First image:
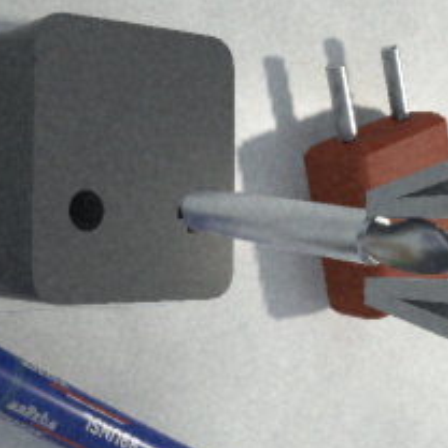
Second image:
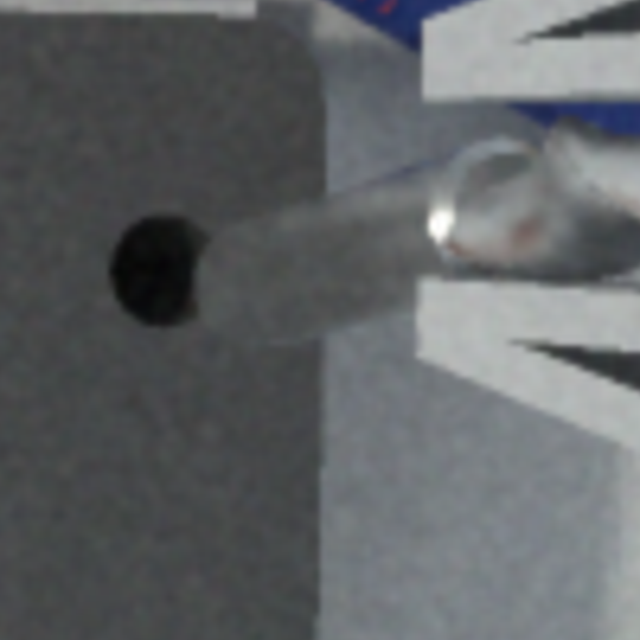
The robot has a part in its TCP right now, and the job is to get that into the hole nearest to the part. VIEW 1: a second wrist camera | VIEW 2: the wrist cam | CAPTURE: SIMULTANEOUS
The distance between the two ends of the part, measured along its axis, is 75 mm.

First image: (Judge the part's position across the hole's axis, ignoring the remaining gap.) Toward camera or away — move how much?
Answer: 2.7 mm toward the camera.

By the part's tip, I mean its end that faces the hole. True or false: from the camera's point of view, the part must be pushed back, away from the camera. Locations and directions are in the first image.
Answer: False

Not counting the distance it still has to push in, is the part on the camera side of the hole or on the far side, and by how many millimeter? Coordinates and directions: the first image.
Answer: On the far side, 2.7 mm.

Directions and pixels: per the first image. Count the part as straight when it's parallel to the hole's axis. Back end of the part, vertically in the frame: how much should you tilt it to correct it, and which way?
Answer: 7°, up

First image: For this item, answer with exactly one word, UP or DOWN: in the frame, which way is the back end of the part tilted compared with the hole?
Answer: DOWN

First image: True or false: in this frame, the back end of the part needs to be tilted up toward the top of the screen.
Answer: True
